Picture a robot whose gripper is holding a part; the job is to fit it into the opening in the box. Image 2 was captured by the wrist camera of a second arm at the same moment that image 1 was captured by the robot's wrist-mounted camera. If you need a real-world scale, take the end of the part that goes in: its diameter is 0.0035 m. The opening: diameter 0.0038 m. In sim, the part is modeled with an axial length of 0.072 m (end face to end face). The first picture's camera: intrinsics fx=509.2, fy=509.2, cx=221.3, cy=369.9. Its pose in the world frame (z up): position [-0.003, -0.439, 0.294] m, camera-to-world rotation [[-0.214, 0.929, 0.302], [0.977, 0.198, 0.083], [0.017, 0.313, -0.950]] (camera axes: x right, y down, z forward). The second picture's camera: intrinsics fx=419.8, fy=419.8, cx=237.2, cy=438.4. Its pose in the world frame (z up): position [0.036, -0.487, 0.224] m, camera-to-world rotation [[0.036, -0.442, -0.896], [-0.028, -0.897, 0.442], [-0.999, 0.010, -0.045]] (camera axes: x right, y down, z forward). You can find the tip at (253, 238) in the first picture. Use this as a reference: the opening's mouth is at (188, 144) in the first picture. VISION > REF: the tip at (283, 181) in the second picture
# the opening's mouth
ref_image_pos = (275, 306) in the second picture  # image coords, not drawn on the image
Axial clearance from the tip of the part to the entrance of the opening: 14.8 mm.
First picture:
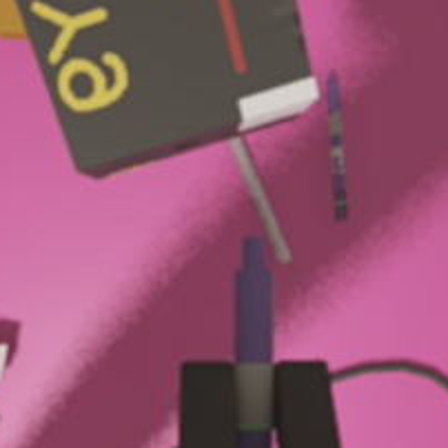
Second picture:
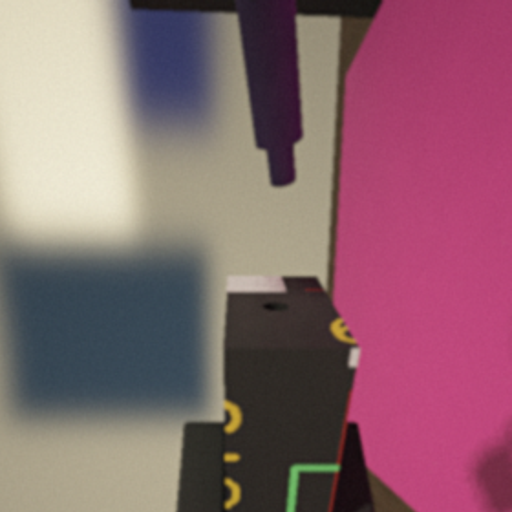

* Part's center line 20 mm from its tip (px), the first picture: (253, 371)
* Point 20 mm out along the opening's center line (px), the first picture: (227, 282)
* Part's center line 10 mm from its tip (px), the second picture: (273, 86)
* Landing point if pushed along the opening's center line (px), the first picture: (225, 133)
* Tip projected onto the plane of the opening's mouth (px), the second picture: (277, 295)
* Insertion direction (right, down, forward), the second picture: [0.00, 0.82, 0.58]

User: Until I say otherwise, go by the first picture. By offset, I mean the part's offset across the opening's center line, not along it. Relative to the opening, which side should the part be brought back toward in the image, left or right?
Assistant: Left

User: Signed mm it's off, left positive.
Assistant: -5.4 mm

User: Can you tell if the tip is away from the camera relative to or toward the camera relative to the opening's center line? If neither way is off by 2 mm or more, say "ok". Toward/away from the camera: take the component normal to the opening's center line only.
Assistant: ok

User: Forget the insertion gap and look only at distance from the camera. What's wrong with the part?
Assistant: Too far from the camera.

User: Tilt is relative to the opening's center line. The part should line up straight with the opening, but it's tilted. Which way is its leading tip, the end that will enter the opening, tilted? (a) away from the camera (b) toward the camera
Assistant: a

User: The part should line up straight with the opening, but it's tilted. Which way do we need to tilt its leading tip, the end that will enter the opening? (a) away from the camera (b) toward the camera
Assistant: b

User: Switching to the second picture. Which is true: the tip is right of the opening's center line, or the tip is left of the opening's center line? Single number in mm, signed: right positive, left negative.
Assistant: 0.1
